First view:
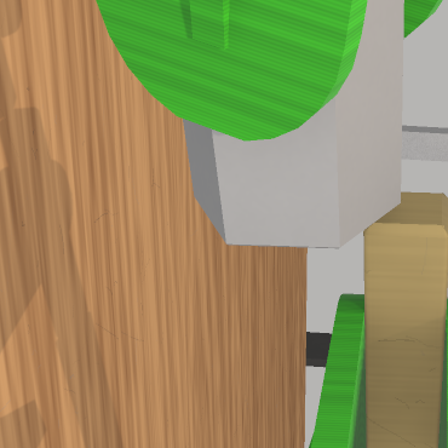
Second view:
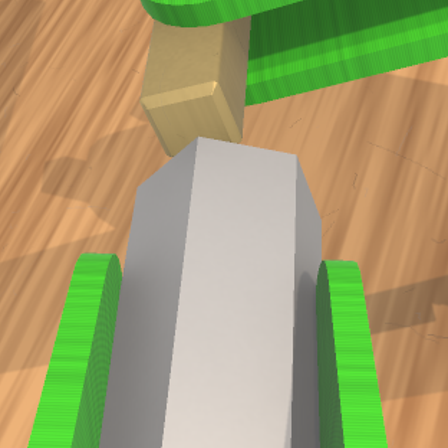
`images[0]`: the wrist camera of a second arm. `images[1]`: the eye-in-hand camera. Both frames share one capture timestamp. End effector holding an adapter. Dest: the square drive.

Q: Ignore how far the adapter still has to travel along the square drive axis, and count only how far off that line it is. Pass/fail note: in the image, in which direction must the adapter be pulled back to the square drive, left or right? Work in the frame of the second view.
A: Left

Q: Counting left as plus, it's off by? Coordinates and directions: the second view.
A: -5.5 mm

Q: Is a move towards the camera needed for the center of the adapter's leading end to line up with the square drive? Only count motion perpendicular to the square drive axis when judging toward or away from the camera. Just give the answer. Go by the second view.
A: yes

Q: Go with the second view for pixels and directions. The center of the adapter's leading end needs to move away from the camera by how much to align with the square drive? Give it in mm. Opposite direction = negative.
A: -11.1
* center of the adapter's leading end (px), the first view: (297, 202)
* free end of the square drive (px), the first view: (408, 207)
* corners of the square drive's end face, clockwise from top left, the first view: (375, 190), (443, 192), (443, 226), (370, 223)
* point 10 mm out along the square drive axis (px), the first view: (410, 122)
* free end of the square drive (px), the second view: (190, 126)
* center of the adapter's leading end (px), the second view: (230, 202)
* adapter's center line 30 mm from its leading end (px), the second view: (213, 415)
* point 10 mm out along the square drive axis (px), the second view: (183, 189)
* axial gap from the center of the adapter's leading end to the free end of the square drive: 0.6 mm
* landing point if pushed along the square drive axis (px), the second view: (230, 199)
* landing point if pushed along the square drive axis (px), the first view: (297, 206)
